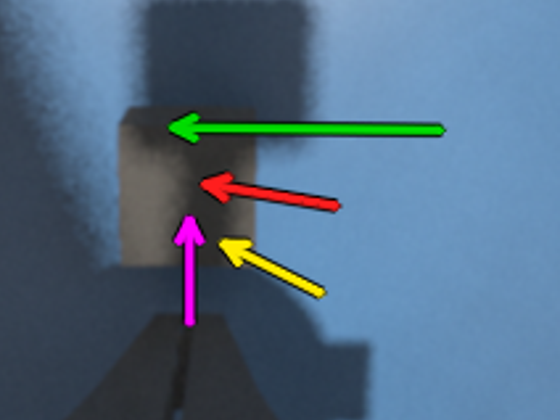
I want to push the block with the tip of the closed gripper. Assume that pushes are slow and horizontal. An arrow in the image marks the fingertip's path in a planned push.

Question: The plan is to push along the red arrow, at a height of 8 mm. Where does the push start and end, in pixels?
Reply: From (335, 205) to (206, 184)

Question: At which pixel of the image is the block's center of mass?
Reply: (190, 183)

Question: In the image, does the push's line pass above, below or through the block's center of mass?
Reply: Through it

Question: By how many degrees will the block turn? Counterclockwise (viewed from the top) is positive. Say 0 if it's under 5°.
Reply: 0
